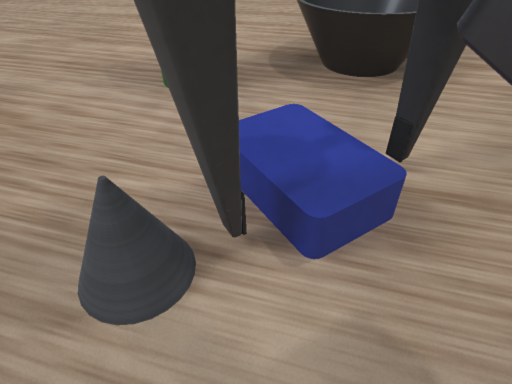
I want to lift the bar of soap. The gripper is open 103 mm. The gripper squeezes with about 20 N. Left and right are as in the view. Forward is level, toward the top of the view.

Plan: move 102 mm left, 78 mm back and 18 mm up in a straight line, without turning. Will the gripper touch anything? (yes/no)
yes
